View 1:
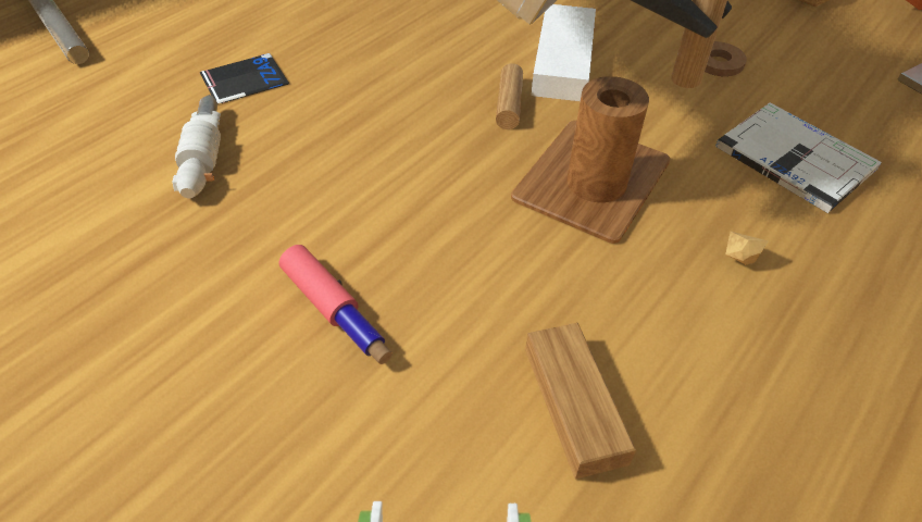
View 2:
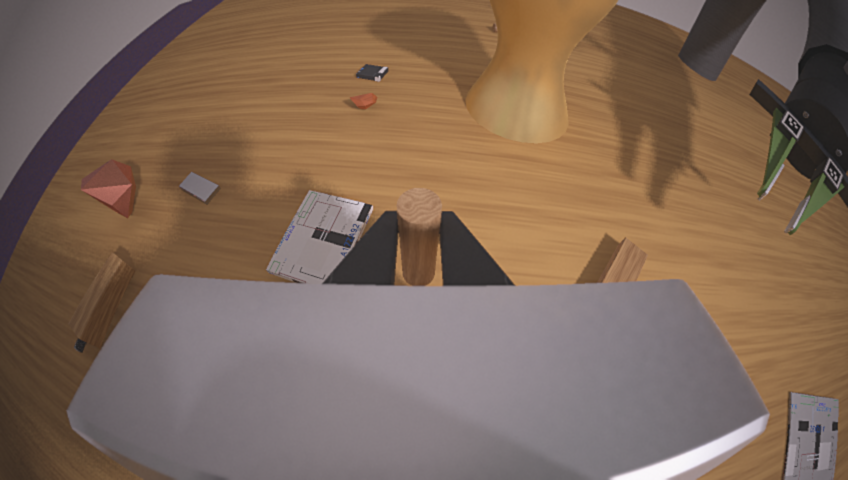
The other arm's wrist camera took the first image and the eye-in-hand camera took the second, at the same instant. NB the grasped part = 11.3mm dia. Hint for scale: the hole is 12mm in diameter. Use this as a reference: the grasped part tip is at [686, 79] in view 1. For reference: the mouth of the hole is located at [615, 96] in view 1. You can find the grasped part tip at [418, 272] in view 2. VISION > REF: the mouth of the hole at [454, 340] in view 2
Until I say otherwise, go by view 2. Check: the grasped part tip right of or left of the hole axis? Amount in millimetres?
left, 15.9 mm
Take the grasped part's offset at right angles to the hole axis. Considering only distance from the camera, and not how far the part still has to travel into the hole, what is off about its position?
It is too far from the camera
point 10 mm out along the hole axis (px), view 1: [620, 74]
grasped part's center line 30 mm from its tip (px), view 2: [419, 224]
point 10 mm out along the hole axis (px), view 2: [457, 332]
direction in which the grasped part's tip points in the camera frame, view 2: [-0.03, 0.52, 0.85]
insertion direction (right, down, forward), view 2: [-0.03, 0.52, 0.85]
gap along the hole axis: 9.1 mm
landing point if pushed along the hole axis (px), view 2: [418, 282]
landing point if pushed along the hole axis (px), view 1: [680, 98]
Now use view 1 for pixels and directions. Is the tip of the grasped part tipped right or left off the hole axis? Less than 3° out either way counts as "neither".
neither
